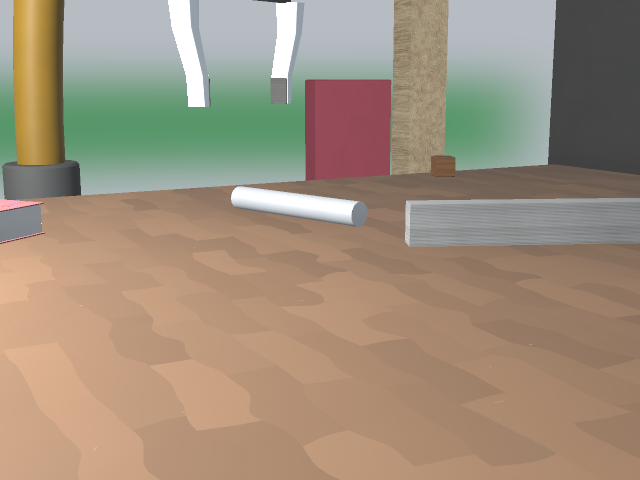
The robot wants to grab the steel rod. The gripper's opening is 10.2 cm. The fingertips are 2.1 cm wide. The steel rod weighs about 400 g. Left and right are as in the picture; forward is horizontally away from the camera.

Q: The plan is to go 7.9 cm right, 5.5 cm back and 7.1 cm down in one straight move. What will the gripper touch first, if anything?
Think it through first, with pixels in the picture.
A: Path of the gripper's tip: [242, 104] to [327, 187]
Height above the table: 9.7 cm to 2.6 cm
Nothing is in the way.
Answer: Nothing
